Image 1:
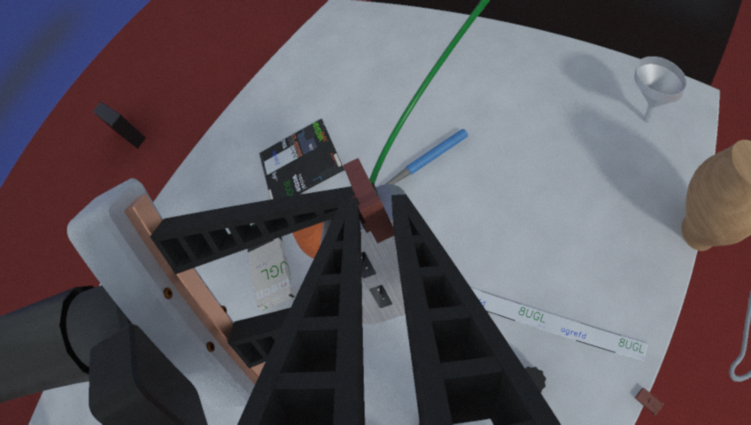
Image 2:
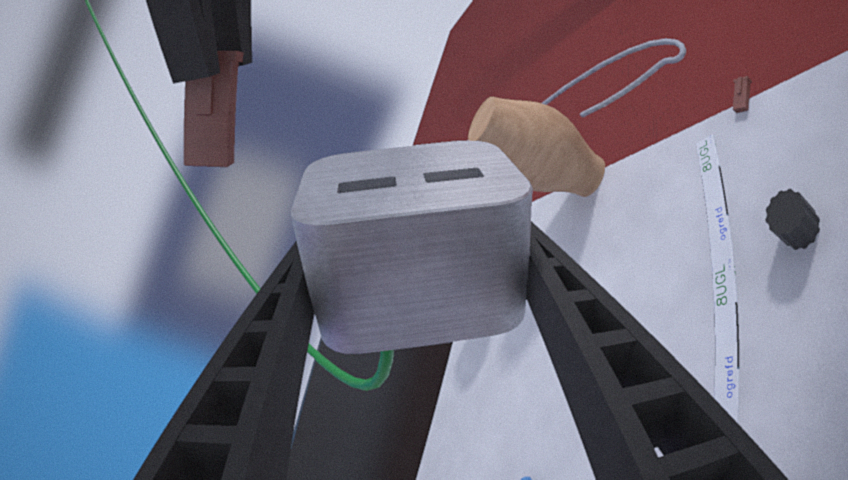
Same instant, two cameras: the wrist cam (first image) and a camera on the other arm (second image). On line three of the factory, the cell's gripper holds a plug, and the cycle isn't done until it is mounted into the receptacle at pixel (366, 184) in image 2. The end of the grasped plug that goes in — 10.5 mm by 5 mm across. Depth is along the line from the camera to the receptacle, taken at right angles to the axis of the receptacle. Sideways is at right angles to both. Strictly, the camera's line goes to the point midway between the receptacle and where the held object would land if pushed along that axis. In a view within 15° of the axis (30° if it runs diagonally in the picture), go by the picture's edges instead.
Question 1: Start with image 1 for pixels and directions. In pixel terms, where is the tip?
(357,174)
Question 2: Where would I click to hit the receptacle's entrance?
(363,265)
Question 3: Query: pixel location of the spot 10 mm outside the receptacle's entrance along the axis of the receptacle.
(364,283)
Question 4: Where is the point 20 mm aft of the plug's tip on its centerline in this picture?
(374,213)
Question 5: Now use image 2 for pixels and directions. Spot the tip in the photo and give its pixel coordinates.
(209,164)
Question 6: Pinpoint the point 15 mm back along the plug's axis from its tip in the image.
(210,94)
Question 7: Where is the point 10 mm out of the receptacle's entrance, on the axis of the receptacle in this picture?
(360,132)
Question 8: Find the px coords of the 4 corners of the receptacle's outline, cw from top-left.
(338,182), (395,175), (397,186), (336,193)
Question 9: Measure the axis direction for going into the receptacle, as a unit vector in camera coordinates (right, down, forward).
[0.07, 0.87, 0.49]
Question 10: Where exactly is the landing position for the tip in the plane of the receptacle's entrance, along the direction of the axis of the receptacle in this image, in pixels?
(214,184)
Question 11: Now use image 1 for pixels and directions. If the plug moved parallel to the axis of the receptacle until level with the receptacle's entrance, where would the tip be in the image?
(357,168)
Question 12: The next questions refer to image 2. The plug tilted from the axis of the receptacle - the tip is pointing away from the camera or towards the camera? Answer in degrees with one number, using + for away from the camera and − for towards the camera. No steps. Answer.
-6
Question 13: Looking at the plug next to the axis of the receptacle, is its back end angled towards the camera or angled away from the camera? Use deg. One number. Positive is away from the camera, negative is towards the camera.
6
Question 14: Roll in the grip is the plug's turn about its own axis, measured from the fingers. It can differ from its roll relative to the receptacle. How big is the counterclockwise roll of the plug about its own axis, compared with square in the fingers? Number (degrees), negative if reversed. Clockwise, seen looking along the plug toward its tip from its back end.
17
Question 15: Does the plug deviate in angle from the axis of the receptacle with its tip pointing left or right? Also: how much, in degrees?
Left, 13 degrees
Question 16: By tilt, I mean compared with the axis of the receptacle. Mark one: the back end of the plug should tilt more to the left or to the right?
left
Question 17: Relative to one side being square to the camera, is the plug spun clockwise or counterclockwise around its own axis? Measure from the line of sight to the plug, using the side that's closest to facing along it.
Clockwise
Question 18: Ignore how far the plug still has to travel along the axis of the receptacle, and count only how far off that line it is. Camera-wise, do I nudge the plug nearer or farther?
nearer
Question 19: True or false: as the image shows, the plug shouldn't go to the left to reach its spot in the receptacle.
True
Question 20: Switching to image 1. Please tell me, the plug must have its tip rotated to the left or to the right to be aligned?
To the right.
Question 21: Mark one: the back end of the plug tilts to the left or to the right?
right
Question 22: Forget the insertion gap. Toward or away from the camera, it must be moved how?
Away from the camera
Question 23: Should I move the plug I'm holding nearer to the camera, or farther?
I should move it farther.
